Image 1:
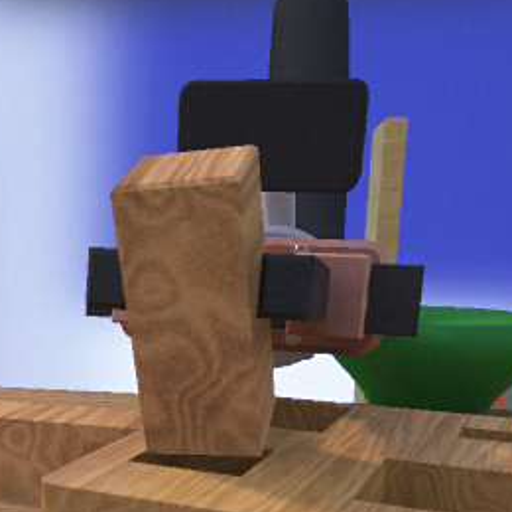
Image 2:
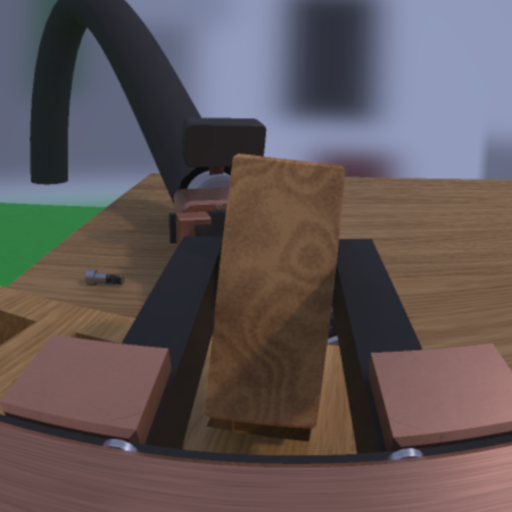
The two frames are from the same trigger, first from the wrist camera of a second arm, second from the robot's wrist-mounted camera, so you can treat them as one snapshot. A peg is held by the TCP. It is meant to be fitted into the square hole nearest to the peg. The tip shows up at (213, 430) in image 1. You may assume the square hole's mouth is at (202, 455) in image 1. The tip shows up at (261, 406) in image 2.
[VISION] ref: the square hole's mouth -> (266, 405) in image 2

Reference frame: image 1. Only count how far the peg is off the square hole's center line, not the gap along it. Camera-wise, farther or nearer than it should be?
Farther

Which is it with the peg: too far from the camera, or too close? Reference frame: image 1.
Too far from the camera, 7.6 mm.

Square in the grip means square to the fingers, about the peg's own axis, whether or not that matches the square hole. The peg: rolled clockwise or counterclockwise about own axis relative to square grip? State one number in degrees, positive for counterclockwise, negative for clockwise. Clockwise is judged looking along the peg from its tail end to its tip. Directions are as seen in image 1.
1.1

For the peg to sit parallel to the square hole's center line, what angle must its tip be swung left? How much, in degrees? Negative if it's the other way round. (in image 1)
7.2

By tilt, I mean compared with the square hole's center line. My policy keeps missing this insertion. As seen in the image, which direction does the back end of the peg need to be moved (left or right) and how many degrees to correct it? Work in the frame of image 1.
Right, 7.2 degrees

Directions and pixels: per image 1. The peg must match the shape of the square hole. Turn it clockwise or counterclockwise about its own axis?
Clockwise

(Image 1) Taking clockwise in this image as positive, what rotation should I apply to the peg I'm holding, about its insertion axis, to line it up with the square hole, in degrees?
+8.8°

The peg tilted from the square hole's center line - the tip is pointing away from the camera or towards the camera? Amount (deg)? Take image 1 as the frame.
Away, 16.5°

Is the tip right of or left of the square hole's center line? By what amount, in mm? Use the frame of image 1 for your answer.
Right, 2.6 mm

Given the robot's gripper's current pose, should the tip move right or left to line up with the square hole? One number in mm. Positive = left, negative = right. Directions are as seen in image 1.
2.6
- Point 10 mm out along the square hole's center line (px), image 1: (204, 419)
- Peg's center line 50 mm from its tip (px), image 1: (195, 259)
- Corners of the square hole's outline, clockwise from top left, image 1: (126, 461), (170, 437), (275, 450), (240, 476)
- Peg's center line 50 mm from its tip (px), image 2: (279, 248)
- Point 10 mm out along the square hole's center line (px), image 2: (267, 381)
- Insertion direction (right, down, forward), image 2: [-0.04, 0.99, 0.13]
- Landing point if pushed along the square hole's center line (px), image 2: (261, 419)
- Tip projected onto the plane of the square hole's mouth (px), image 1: (212, 449)

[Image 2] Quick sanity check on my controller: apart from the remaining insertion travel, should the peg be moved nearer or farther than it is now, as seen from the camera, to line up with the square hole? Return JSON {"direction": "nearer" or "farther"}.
{"direction": "farther"}

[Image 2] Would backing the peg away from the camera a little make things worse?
No
